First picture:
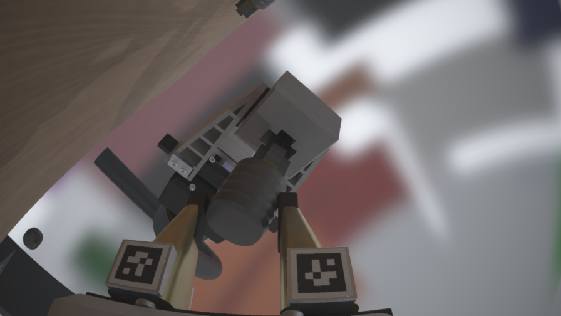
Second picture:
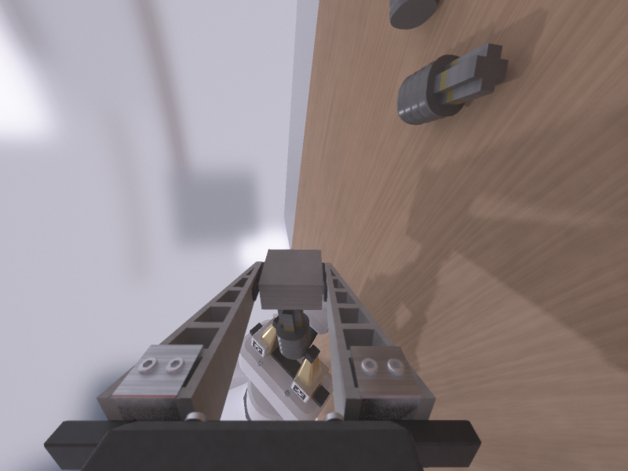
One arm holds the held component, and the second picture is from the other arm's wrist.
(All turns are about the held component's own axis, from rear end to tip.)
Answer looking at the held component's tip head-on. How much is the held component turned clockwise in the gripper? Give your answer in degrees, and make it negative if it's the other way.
-28

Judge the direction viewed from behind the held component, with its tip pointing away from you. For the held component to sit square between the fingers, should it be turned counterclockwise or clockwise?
counterclockwise
